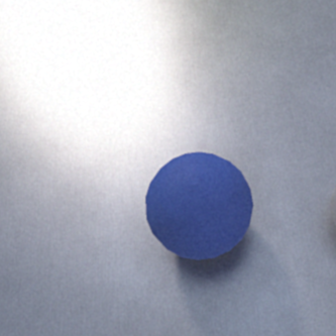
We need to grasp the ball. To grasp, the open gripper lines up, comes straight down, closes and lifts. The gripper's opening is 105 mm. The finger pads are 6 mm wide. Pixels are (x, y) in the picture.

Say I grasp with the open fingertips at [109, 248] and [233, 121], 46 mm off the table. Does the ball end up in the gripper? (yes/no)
no
